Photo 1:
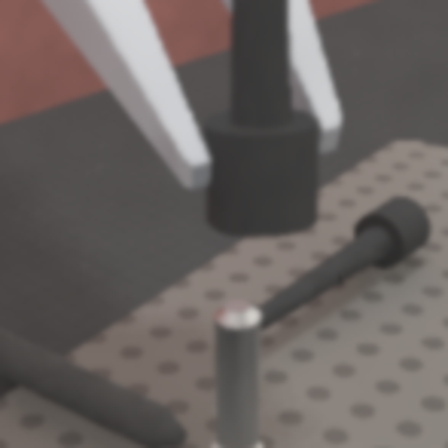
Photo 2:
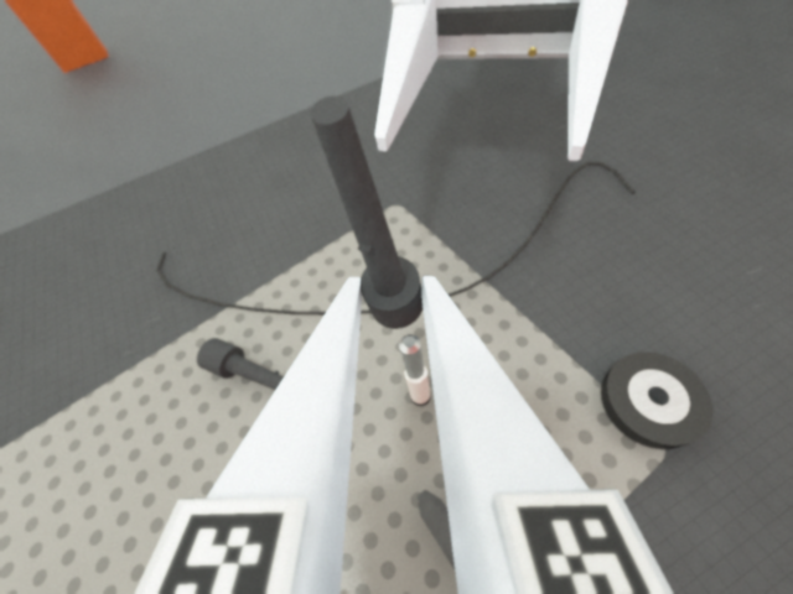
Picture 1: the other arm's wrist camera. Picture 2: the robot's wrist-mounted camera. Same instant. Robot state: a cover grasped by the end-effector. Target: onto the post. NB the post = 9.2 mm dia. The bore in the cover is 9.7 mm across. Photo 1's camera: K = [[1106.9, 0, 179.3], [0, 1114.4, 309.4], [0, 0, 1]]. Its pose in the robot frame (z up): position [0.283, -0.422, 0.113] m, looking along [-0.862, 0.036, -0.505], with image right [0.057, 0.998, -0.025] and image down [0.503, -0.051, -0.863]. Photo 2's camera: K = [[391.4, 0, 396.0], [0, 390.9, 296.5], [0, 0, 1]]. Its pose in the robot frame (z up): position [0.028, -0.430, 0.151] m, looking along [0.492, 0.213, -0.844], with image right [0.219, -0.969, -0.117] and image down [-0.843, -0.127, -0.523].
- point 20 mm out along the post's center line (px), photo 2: (404, 319)
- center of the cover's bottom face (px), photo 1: (262, 220)
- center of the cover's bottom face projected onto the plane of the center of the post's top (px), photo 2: (402, 329)
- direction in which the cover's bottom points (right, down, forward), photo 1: [0.04, 0.92, 0.39]

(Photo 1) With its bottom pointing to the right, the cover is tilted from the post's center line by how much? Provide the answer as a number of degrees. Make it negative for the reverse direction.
1
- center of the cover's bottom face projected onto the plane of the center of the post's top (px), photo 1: (260, 320)
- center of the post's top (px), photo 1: (237, 307)

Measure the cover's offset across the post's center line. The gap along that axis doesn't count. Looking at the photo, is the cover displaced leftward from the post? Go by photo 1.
No

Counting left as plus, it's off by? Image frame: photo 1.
-5 mm
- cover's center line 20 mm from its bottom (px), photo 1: (261, 112)
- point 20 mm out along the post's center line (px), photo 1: (237, 215)

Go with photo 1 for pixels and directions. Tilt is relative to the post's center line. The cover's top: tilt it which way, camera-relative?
Toward the camera.

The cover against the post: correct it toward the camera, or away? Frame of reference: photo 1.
away
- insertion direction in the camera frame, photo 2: [0.12, 0.52, 0.84]
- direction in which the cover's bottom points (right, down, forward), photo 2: [0.14, 0.41, 0.90]
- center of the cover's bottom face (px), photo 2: (397, 303)
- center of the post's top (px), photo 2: (409, 341)
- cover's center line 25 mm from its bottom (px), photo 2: (386, 273)
